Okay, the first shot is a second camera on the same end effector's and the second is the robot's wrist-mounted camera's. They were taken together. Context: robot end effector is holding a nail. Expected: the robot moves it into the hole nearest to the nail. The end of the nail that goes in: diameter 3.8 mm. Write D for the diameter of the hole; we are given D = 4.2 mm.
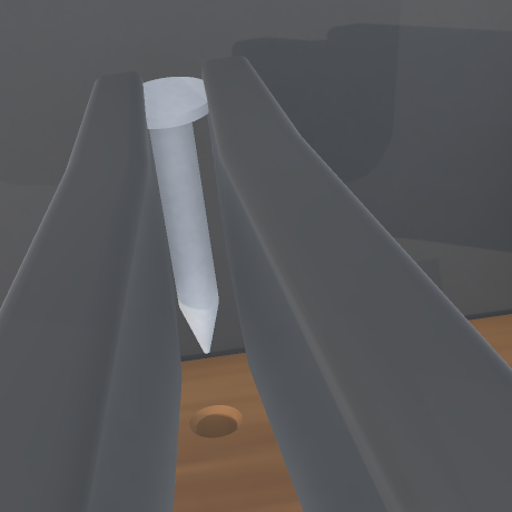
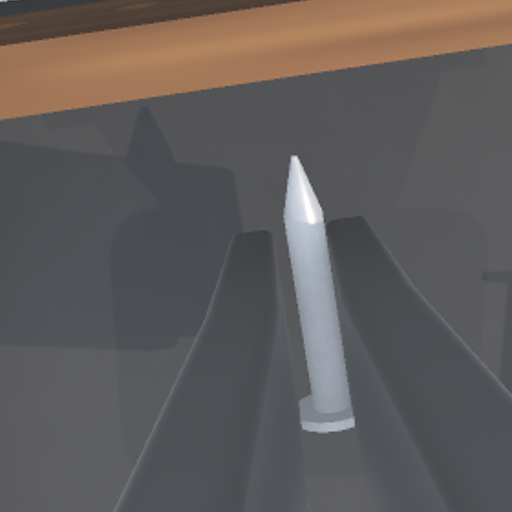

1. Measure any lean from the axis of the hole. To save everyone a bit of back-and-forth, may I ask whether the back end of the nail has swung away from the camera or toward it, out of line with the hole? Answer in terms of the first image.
Toward
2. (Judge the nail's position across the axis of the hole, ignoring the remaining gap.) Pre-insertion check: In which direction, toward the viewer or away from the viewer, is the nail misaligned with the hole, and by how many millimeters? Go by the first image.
Toward the viewer, 3.0 mm
